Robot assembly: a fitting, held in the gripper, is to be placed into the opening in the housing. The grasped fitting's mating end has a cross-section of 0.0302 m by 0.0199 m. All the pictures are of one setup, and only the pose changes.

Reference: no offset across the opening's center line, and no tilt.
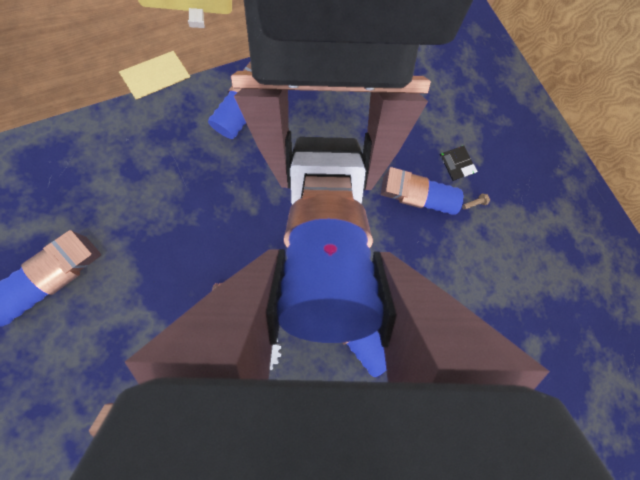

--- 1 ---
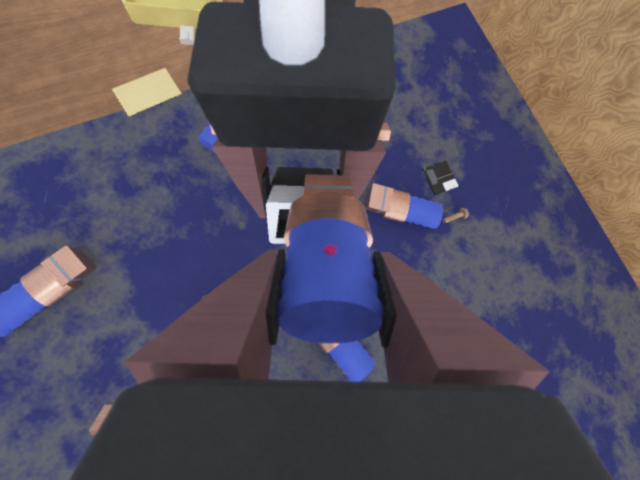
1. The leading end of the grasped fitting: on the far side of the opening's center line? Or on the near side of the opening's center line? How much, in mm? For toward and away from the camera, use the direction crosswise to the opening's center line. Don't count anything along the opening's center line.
near side, 26 mm
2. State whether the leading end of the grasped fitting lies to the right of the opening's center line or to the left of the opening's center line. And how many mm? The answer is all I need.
right, 15 mm
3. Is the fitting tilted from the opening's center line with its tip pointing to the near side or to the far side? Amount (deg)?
0°
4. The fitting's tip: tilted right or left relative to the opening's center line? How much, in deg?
0°
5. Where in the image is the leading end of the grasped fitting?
(327, 190)
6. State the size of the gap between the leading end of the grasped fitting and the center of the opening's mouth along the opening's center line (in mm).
3 mm

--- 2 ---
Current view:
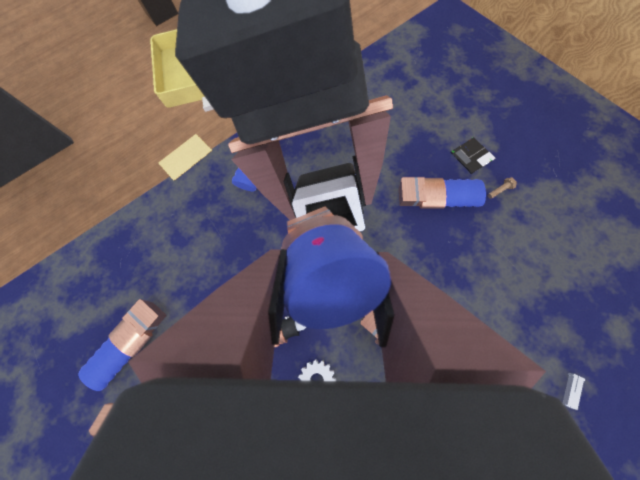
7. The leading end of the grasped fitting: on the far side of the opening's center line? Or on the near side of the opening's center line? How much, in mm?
far side, 4 mm
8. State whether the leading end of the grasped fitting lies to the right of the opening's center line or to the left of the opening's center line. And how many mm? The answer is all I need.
left, 10 mm
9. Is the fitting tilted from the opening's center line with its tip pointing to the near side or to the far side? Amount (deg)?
far side, 15°
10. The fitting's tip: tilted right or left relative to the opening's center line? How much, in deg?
left, 8°
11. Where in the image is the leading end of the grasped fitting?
(312, 228)
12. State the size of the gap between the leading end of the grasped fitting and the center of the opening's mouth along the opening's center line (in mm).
12 mm

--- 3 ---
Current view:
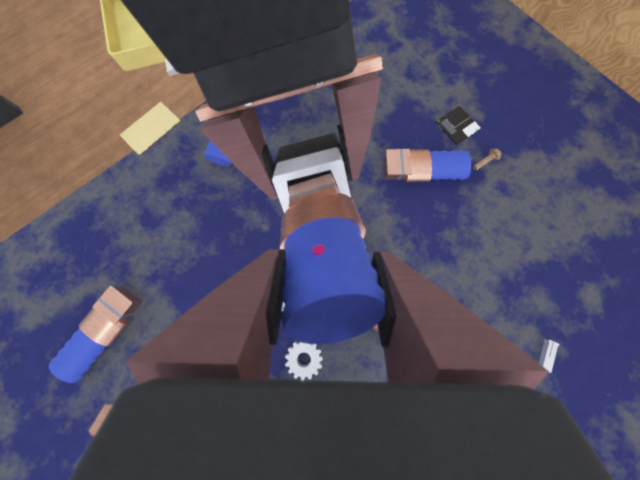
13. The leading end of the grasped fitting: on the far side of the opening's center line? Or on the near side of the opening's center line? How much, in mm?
0 mm
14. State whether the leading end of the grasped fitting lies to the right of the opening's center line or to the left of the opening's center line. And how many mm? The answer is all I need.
right, 1 mm
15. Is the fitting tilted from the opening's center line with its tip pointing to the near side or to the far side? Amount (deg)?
far side, 1°
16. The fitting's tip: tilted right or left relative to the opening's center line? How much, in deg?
left, 3°
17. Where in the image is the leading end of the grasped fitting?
(315, 194)
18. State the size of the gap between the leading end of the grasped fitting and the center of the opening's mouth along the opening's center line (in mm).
3 mm

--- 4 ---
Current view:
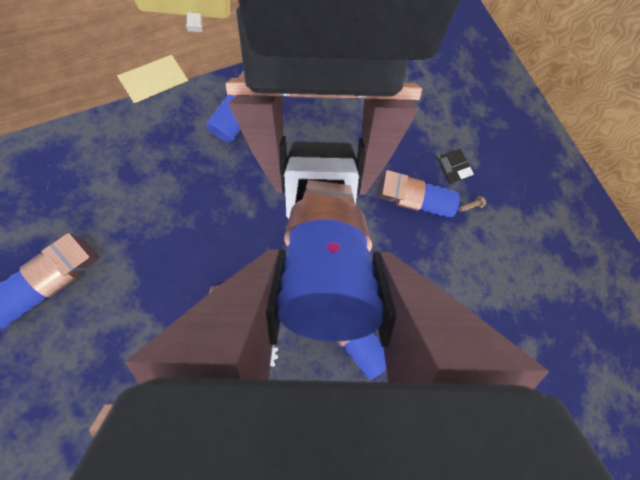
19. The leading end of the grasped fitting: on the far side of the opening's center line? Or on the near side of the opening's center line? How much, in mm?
0 mm
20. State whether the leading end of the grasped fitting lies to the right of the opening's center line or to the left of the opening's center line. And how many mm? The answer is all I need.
right, 4 mm
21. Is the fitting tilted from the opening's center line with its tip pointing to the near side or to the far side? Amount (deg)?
far side, 3°
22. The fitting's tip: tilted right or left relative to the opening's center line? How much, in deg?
0°
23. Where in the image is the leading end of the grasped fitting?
(327, 198)
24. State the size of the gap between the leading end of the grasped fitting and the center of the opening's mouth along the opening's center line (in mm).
1 mm

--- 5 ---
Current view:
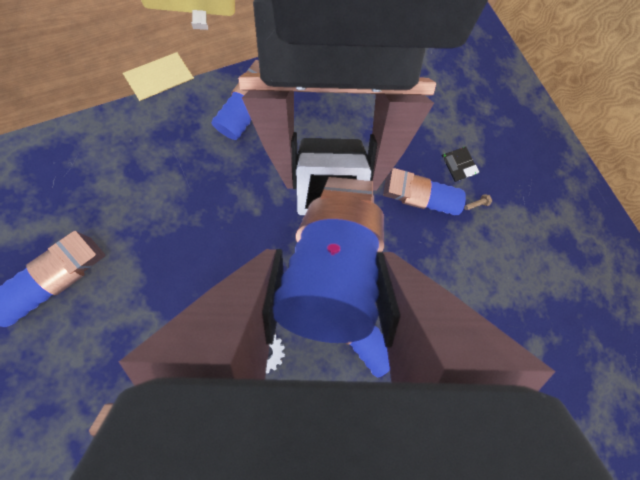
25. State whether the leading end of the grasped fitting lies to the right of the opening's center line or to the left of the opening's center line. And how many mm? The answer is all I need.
right, 9 mm
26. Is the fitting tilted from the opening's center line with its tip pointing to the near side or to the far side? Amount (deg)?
far side, 2°
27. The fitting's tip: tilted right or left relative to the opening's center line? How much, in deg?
right, 9°
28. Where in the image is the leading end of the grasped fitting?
(349, 194)
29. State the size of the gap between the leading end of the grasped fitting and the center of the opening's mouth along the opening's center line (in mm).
2 mm
